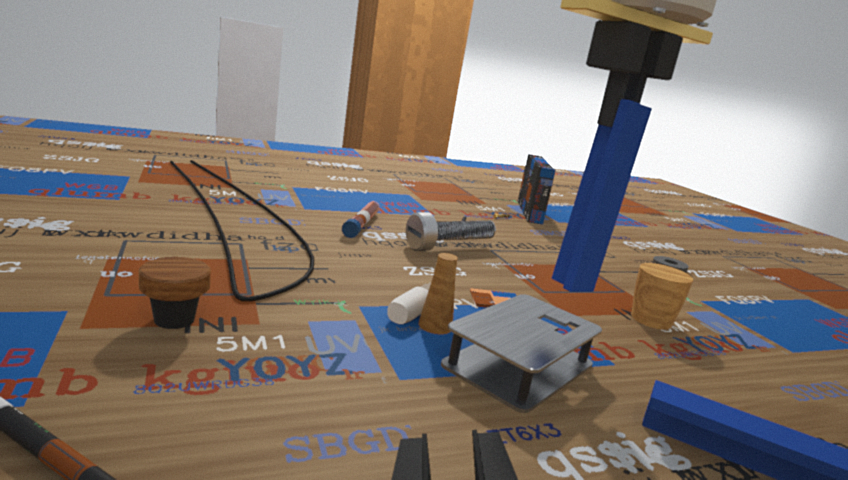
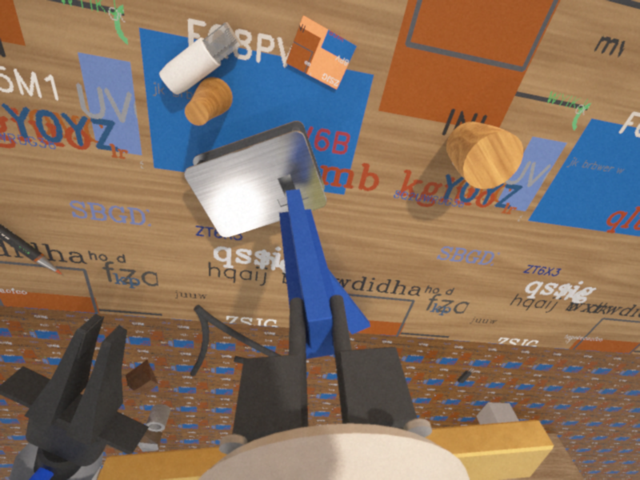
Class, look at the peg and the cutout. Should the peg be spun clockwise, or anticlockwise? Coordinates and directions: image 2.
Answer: anticlockwise

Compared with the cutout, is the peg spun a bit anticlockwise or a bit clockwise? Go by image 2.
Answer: clockwise

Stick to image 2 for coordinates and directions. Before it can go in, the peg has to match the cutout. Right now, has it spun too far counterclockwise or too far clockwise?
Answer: clockwise

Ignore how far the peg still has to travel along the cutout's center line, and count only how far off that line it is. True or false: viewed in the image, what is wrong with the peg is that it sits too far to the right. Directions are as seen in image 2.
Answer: True

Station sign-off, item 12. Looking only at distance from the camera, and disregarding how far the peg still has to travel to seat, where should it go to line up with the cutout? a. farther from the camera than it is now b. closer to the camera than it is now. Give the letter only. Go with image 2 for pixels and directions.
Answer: a

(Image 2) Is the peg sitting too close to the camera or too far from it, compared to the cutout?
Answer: Too close

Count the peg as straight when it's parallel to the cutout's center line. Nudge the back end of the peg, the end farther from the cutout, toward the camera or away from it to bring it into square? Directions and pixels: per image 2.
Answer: Away from it

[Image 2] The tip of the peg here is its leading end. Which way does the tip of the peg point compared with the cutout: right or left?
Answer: Left
